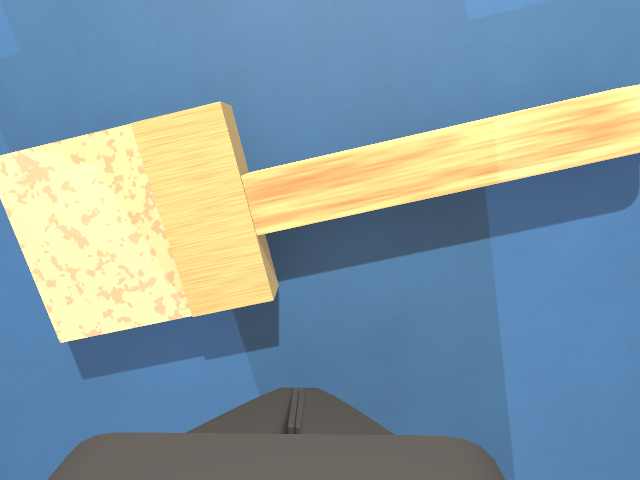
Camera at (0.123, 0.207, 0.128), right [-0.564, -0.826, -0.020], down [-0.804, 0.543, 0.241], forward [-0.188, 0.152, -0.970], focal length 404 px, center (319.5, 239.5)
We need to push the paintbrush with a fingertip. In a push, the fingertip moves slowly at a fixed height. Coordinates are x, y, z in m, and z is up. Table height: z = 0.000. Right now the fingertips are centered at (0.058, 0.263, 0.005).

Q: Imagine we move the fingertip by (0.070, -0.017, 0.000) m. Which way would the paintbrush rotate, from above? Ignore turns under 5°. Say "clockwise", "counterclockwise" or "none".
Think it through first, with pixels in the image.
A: The push goes from (299, 392) to (214, 199).
In the image, it goes mostly up.
The center of mass is at (250, 203).
The push's line passes left of the center of mass.
Pushing up, left of the center of mass, turns it clockwise.
Answer: clockwise
